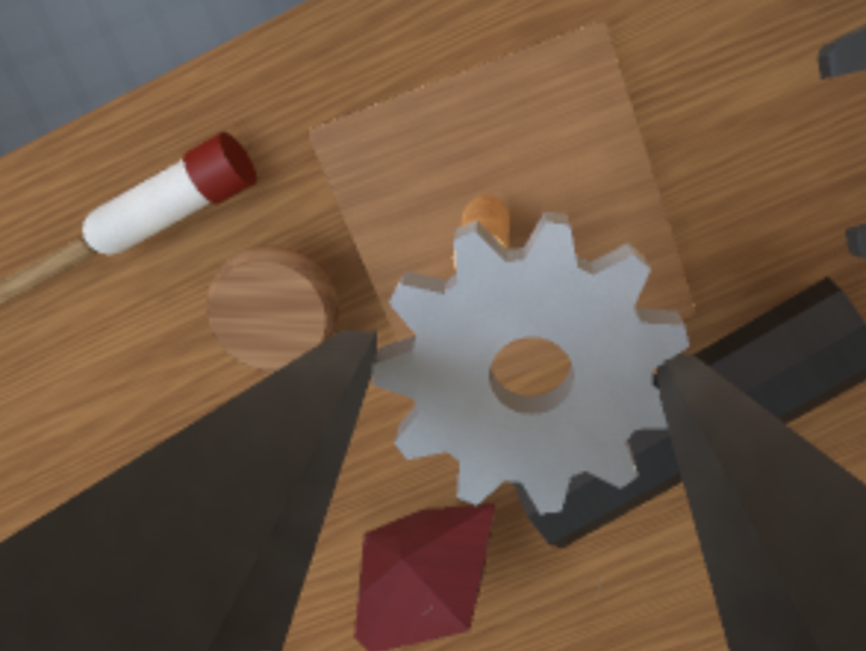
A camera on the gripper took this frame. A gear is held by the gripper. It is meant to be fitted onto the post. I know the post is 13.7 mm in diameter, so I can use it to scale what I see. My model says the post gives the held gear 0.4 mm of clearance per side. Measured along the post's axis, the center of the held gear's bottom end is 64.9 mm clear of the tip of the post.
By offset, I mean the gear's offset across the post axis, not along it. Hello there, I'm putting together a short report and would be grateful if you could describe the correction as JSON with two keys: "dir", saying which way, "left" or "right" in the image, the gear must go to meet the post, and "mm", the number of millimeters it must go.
{"dir": "left", "mm": 11.7}
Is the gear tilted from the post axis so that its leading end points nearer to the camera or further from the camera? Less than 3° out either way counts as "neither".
neither
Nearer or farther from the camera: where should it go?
farther
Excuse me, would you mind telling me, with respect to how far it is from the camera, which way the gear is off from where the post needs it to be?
Too near the camera
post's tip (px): (480, 258)
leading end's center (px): (531, 359)
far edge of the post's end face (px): (479, 284)
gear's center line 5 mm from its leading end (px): (531, 370)
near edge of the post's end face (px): (481, 232)
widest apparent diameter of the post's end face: 55 px
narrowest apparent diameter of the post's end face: 52 px
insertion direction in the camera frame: [0.00, -0.32, 0.95]
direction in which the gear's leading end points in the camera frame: [0.00, -0.32, 0.95]
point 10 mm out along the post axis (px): (478, 270)
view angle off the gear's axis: 23°
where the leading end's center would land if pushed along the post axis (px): (527, 256)
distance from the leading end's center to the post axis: 11.8 mm
